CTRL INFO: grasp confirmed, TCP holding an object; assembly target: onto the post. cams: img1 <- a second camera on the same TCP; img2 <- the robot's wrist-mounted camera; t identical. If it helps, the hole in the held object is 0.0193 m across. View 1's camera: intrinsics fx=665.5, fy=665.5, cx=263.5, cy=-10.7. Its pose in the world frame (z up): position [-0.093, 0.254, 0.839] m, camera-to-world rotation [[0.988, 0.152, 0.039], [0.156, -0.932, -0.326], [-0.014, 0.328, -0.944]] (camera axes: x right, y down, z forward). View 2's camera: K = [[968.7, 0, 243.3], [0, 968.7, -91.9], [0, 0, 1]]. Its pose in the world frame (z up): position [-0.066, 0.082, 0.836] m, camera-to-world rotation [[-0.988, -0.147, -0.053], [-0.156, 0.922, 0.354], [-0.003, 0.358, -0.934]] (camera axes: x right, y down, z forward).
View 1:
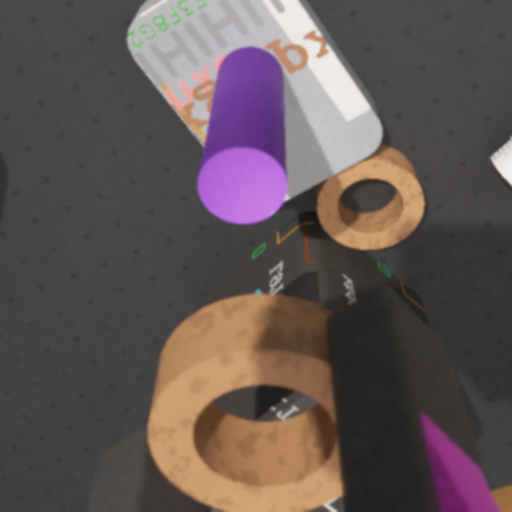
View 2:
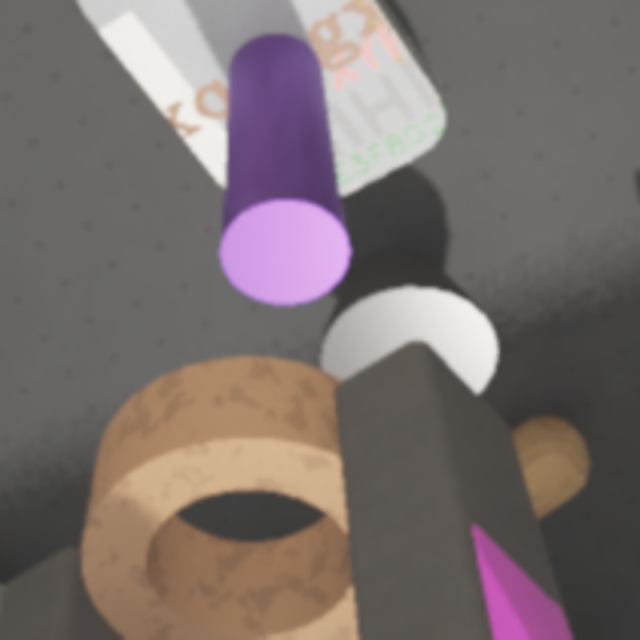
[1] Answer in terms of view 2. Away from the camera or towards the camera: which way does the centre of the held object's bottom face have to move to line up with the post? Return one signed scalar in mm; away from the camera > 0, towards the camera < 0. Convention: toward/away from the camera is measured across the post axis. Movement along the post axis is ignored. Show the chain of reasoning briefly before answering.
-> View 2: leading end at (250, 474), post at (284, 253)
View 1: leading end at (264, 375), post at (242, 186)
Let g be the gap along the axis, d the offset away from view 2's camera, and s the offset to the right in view 2
s ≈ -4.8 mm
In view 2 it looks 20.9 mm out along the axis: 0.65 g + 0.76 d + 0.02 s = 20.9
In view 1 it looks 26.3 mm out along the axis: 0.58 g - 0.81 d + 0.08 s = 26.3
Solving: g = 38.5 mm, d = -5.3 mm
Answer: 5.3

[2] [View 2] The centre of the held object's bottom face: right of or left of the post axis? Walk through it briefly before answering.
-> Leading end at (250, 474), post at (284, 253)
Gap along the axis ≈ 38.4 mm
Pushed straight on, it lands at (249, 223)
Its miss has a component of 34.4 px left
Scale that way ≈ 7.19 px/mm
Offset = 34.4 / 7.19 = 4.8 mm
Answer: Left

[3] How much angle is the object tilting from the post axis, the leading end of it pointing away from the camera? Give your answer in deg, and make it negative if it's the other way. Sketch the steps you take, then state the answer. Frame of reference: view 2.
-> If it were straight, the object would be seen about 51° from end-on
It's seen about 50° from end-on
Its tail end leans 51 - 50 = 1° towards the camera, so its leading end points away from the camera
Answer: 1
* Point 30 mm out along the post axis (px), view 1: (233, 302)
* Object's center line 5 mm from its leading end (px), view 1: (264, 407)
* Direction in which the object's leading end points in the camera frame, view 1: [0.01, -0.34, 0.94]
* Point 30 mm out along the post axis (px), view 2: (294, 439)
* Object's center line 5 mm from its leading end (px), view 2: (250, 520)
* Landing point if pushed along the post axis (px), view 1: (267, 208)
